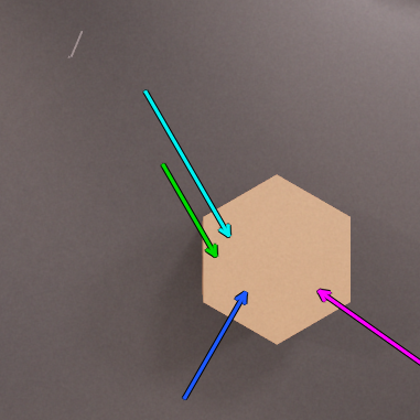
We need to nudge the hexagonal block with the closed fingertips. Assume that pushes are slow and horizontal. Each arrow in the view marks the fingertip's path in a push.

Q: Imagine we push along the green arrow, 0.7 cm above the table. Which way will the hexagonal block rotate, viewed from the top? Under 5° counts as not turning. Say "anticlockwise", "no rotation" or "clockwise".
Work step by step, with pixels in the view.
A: The push goes from (163, 165) to (215, 255).
In the view, it goes mostly down.
The center of mass is at (269, 258).
The push's line passes left of the center of mass.
Pushing down, left of the center of mass, turns it counterclockwise.
Answer: anticlockwise
